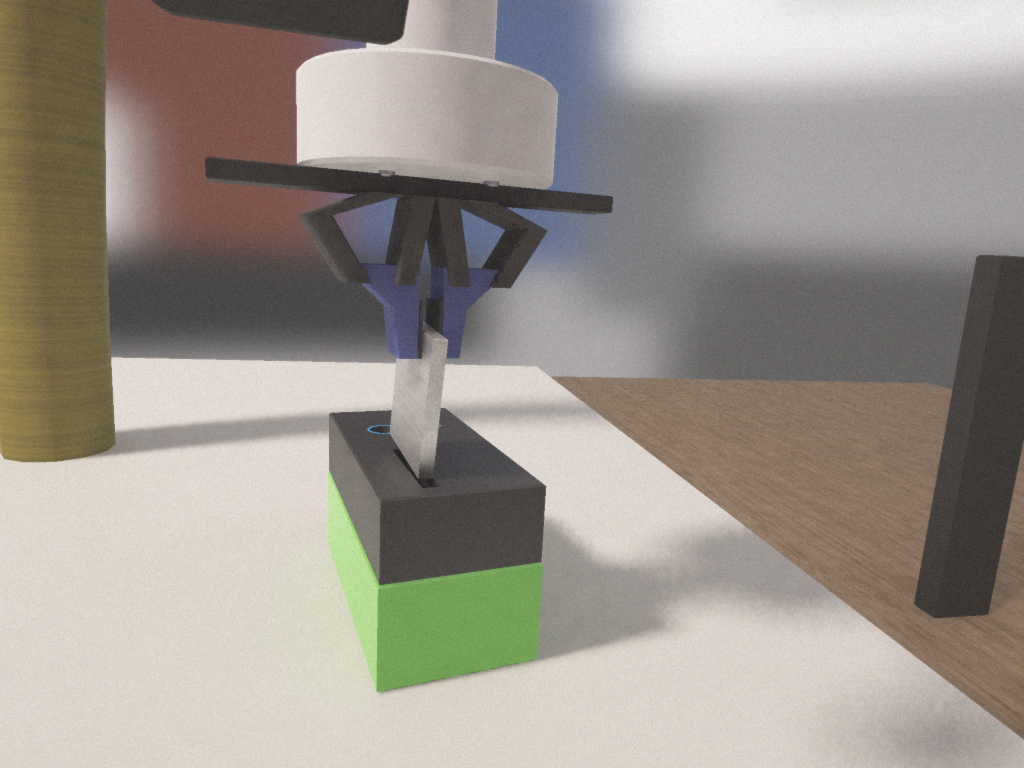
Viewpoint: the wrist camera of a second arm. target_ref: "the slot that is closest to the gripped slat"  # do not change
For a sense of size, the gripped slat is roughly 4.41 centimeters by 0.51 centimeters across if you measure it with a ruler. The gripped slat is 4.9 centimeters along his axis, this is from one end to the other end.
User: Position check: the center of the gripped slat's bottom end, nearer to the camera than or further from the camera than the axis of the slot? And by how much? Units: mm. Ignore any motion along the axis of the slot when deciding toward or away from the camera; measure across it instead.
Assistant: 7 mm further
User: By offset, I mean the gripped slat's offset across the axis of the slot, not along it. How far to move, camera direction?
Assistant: 7 mm toward the camera.
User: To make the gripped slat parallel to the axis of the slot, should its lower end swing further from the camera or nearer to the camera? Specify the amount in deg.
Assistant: 4° nearer
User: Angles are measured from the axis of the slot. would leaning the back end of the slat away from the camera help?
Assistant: yes
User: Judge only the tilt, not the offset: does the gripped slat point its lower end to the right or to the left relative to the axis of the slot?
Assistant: left
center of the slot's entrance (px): (414, 466)
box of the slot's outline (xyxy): [392, 448, 440, 488]
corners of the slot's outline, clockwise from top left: (392, 449), (407, 448), (440, 486), (422, 488)
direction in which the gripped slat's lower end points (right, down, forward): [-0.13, 0.96, 0.25]
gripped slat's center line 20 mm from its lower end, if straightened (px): (410, 401)
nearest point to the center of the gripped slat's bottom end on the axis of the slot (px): (414, 460)
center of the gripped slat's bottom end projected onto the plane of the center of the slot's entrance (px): (409, 460)
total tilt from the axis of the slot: 6°
